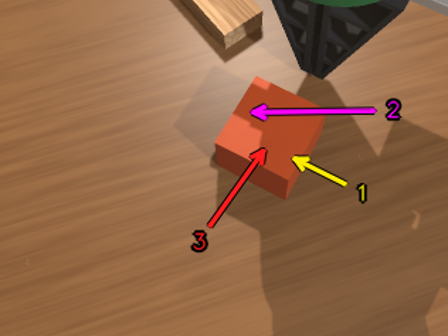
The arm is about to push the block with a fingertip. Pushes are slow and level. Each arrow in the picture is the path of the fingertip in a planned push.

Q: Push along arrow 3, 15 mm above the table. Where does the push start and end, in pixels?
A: From (210, 225) to (263, 150)

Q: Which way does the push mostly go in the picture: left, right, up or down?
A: up

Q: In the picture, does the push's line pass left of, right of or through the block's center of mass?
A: Through it

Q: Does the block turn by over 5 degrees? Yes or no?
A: No
